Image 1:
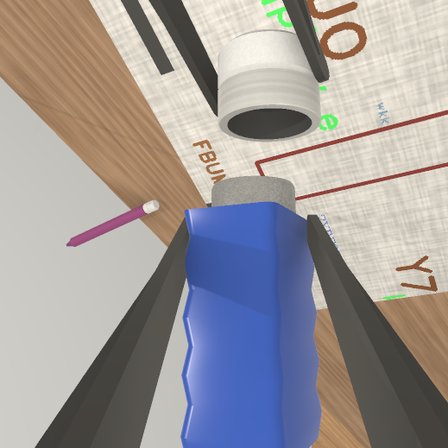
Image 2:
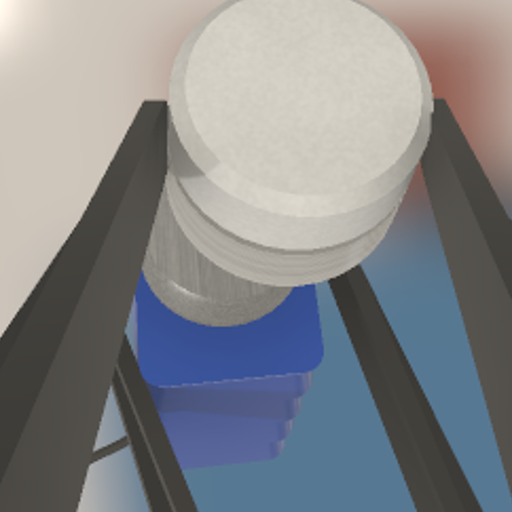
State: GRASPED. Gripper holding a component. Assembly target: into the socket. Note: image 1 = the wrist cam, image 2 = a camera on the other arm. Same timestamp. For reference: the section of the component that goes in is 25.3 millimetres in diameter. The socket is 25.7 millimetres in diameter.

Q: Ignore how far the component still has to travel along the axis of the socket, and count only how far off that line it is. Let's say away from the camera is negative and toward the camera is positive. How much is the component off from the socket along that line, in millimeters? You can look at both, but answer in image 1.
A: -4 mm
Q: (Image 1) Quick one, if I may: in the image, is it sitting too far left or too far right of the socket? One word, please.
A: left
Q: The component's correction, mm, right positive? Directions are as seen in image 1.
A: 5 mm
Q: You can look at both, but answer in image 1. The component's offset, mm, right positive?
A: -5 mm
